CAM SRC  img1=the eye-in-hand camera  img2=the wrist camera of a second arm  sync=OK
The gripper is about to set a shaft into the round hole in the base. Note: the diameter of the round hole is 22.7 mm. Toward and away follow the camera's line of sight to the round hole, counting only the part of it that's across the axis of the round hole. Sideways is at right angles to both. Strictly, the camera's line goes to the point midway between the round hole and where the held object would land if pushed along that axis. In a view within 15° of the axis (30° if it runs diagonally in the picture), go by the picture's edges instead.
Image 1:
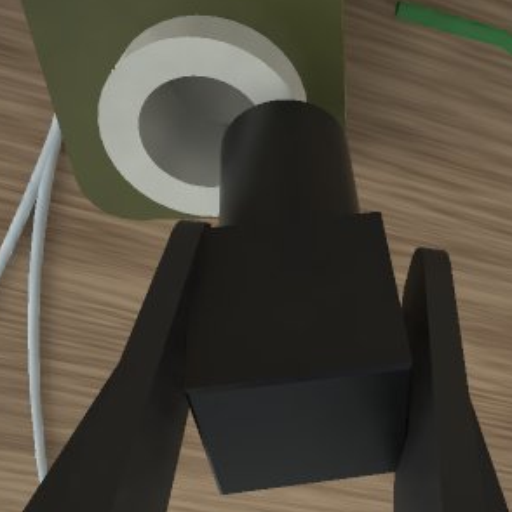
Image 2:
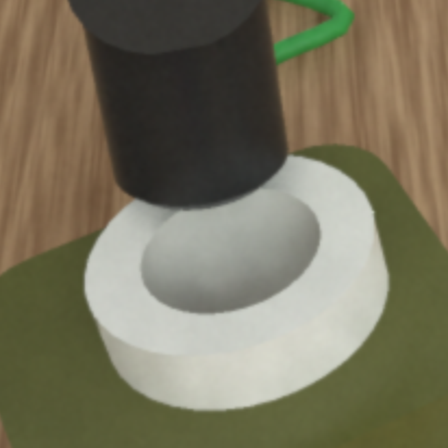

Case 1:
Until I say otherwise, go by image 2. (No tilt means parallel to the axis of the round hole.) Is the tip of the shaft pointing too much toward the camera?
Yes

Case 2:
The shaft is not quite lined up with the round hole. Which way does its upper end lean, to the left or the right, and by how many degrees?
To the right, 7°

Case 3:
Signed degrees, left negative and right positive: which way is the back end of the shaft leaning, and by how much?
+7°

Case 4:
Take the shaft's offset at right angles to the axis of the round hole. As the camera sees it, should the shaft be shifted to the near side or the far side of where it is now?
the near side

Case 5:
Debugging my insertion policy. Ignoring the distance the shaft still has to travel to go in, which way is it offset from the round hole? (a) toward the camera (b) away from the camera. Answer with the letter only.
b
